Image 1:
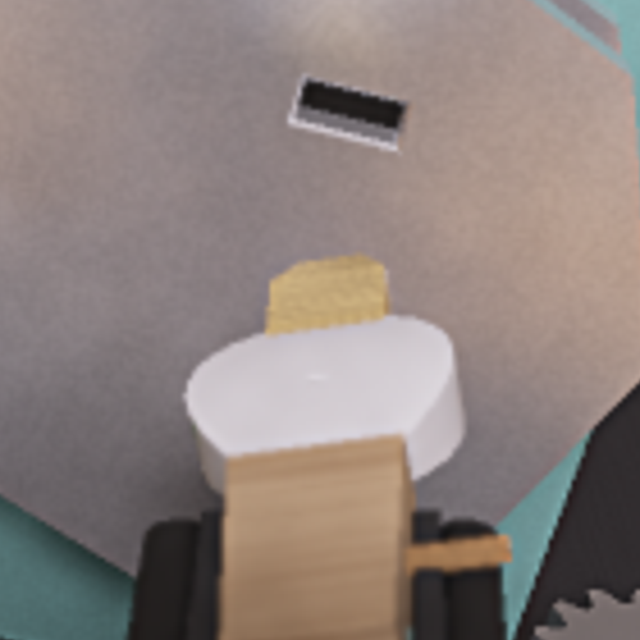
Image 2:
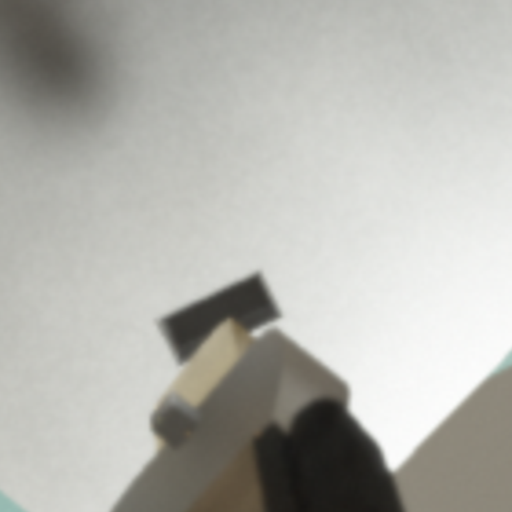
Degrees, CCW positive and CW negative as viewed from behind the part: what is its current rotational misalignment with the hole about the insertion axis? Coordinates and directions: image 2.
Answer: 24°

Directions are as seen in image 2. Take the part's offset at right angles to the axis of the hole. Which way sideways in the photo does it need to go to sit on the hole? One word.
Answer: right

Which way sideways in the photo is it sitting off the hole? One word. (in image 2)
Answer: left

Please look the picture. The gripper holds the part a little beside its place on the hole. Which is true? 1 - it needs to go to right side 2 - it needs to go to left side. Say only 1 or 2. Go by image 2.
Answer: 1

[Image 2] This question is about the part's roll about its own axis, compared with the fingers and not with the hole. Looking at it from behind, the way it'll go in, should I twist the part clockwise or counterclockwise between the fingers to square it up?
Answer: clockwise

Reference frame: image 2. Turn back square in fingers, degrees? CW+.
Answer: +9°

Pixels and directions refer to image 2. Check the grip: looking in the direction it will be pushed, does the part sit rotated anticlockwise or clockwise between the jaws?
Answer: It sits rotated anticlockwise between the jaws.

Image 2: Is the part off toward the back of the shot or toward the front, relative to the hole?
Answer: Toward the front
